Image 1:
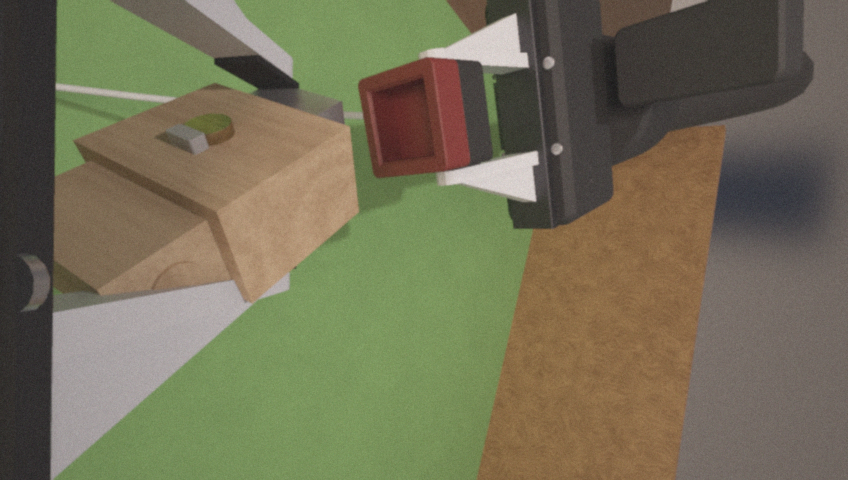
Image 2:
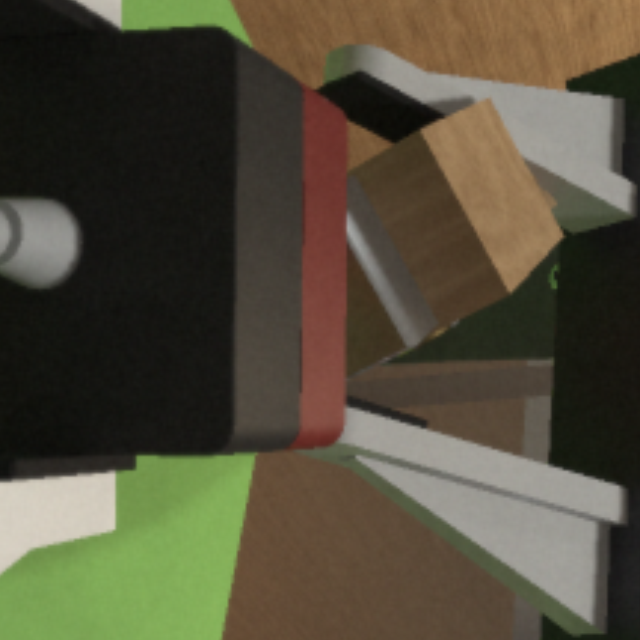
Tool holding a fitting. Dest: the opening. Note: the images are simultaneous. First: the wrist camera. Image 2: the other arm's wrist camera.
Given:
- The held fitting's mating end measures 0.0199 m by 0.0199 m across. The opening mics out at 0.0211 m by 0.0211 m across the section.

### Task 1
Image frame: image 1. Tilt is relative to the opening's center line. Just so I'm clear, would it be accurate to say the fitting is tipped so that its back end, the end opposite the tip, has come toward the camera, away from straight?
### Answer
Yes

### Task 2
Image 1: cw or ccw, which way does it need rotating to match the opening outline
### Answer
ccw

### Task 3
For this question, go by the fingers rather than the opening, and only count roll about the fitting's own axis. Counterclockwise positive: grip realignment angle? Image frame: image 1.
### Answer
+24°

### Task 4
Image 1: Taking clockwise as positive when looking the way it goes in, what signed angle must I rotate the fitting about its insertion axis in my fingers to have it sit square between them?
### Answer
-24°

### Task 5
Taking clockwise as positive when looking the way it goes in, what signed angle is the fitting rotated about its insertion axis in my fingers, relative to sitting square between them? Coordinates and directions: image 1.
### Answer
24°

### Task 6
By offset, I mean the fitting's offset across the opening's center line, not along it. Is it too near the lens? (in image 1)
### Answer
No

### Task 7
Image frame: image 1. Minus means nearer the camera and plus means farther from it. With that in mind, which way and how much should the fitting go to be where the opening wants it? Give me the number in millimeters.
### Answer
-0.7 mm

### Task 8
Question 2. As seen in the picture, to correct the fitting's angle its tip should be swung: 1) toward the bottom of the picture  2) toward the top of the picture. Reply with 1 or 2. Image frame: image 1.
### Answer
1
